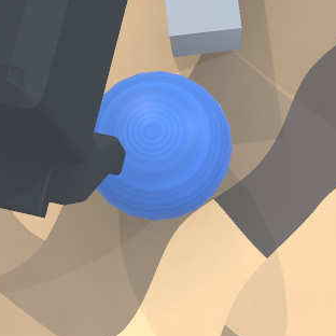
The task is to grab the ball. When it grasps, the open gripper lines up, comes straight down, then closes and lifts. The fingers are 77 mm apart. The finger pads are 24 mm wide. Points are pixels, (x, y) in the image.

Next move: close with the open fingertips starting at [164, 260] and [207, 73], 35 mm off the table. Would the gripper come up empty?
No.
